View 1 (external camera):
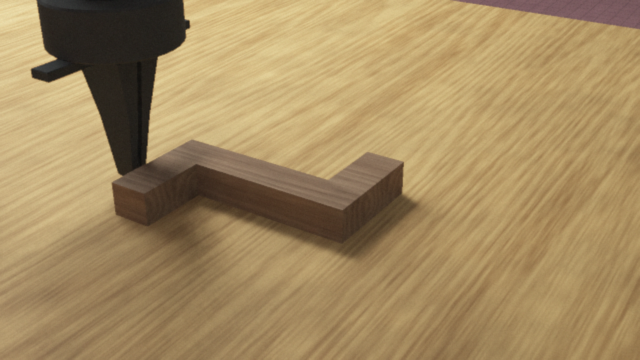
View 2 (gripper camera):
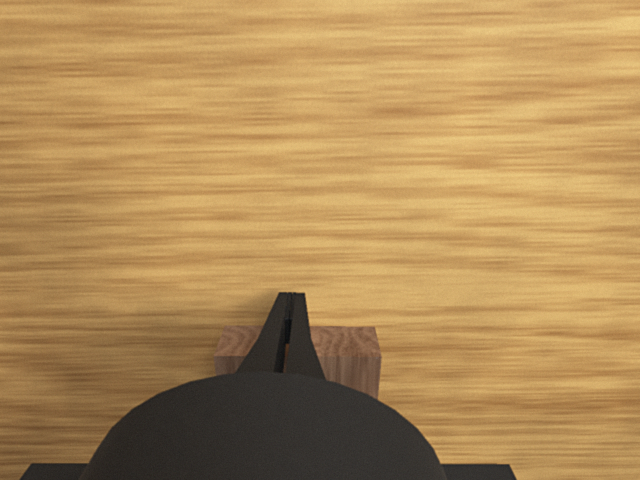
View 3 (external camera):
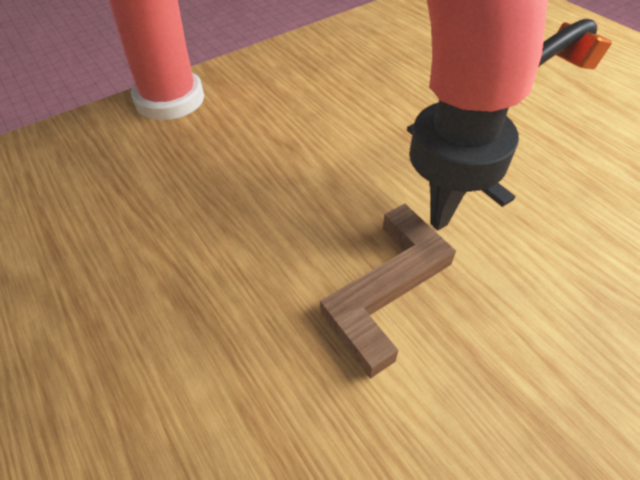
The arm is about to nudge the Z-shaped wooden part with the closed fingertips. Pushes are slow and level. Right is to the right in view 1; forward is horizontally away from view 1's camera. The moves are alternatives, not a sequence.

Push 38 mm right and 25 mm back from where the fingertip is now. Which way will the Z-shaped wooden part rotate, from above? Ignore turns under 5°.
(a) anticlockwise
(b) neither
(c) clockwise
a

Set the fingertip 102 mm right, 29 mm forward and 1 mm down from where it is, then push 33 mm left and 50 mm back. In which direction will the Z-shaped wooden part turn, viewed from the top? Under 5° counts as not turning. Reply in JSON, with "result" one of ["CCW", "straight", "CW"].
{"result": "CCW"}

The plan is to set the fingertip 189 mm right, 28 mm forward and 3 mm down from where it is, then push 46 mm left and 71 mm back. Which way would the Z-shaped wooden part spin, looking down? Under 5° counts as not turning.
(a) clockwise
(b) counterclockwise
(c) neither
a

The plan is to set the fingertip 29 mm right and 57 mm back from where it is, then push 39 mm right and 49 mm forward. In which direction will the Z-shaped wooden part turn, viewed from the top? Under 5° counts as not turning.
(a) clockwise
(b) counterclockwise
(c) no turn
a

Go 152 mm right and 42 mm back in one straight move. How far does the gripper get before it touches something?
About 10 mm

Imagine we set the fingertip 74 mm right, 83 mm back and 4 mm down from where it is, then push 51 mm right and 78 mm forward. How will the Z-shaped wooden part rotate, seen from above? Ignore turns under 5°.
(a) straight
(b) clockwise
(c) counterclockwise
c

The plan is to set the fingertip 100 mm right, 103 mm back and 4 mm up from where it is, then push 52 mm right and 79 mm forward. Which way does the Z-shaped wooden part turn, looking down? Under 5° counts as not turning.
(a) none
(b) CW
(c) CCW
c

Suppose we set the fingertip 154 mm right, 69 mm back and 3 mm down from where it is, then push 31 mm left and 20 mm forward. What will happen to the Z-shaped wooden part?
It slides along with almost no turn.

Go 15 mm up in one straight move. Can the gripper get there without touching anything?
Yes

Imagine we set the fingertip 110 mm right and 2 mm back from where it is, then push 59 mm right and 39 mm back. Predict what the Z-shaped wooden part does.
It slides, and turns clockwise by about 10° (seen from above).

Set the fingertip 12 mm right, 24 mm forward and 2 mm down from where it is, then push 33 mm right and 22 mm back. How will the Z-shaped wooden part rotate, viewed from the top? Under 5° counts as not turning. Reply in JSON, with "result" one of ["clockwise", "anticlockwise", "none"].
{"result": "none"}

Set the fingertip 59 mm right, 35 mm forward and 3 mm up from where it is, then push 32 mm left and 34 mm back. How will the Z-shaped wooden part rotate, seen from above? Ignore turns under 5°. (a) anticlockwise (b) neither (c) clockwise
a

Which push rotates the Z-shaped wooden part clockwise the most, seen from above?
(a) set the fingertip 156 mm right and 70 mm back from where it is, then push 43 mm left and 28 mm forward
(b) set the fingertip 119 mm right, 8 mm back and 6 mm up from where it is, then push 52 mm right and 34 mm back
(b)
